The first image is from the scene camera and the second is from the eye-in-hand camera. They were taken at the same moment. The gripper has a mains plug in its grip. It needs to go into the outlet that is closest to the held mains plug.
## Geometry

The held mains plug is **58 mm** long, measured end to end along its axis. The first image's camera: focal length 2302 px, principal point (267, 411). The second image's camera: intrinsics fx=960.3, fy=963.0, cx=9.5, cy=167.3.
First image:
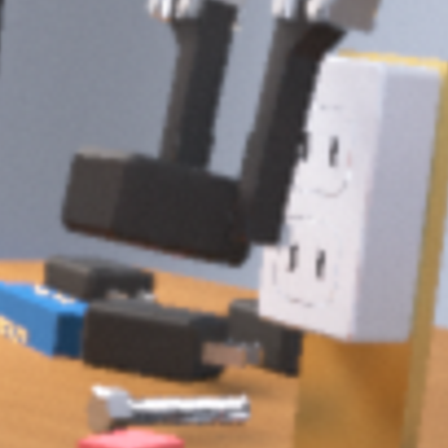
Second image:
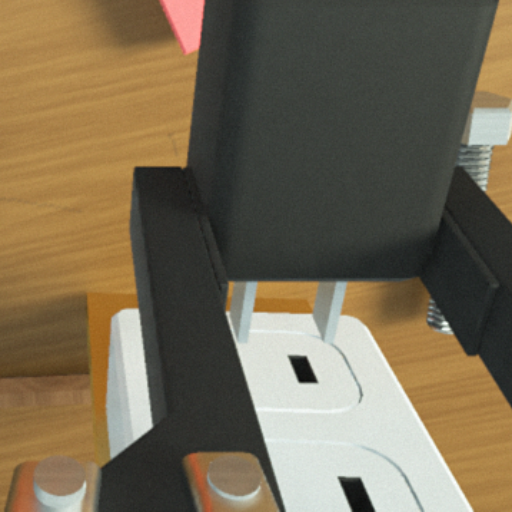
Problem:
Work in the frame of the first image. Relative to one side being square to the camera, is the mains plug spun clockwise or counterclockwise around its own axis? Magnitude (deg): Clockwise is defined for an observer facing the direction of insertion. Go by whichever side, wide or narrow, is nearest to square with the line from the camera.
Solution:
Unclear from this view: somewhere between 11° clockwise and 22° counterclockwise. I'd look again from closer, or from another side.

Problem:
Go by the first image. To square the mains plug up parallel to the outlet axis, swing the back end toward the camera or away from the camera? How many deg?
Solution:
Away, 1°

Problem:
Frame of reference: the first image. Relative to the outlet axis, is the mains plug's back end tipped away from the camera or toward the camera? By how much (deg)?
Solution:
Toward, 1°

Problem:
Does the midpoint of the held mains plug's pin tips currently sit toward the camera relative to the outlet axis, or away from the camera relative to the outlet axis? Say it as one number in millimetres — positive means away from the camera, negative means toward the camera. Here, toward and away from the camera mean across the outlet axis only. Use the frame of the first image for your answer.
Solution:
-0.6

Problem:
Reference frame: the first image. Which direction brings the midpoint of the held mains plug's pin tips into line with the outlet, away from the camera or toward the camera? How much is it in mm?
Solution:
Away, 0.6 mm

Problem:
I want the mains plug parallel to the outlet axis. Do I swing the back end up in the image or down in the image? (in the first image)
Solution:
Down
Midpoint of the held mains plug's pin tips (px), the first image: (276, 235)
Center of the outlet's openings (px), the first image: (306, 261)
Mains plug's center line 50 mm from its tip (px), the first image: (118, 196)
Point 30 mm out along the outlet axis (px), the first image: (212, 256)
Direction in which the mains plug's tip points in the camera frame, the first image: [0.79, 0.15, 0.59]
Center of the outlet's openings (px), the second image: (262, 367)
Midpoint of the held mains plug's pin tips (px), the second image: (280, 331)
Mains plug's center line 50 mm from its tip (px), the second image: (337, 17)
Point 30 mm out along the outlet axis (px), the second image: (285, 196)
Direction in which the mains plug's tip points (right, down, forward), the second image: [0.00, 0.86, 0.50]
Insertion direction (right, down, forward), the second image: [-0.01, 0.93, 0.37]
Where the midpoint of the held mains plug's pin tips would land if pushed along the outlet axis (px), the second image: (271, 391)
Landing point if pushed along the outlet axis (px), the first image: (309, 237)
